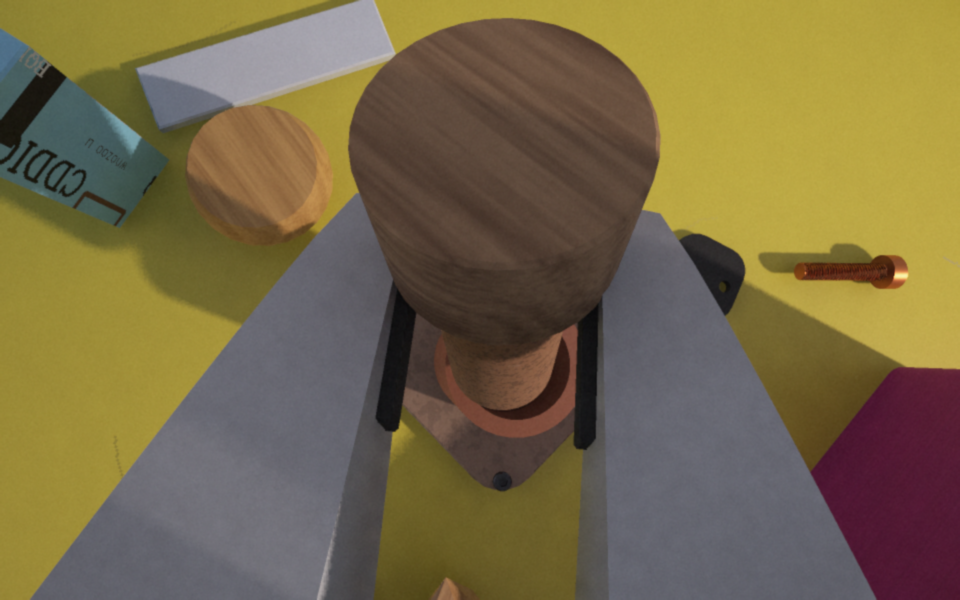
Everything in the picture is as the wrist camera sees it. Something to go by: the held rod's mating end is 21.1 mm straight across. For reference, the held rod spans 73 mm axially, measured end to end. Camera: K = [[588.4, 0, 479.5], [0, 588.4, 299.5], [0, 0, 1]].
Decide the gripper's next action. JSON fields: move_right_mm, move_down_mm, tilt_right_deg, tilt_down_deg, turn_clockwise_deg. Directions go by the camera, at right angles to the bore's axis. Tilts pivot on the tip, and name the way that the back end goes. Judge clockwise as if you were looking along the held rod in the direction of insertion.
{"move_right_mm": 4.5, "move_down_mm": 0.8, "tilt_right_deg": 9, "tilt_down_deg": 19, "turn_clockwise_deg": 0}

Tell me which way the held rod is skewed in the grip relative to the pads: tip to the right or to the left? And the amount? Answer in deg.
0.0 deg
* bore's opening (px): (517, 364)
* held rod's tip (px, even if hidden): (501, 362)
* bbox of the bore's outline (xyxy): [463, 310, 569, 419]
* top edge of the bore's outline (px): (516, 310)
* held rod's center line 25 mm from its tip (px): (501, 317)
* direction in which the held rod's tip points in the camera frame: [0.03, 0.40, 0.92]
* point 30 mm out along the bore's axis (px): (551, 369)
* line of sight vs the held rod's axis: 17.5 deg
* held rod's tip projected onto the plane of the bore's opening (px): (496, 361)
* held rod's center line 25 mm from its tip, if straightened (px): (526, 365)
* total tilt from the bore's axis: 20.9 deg
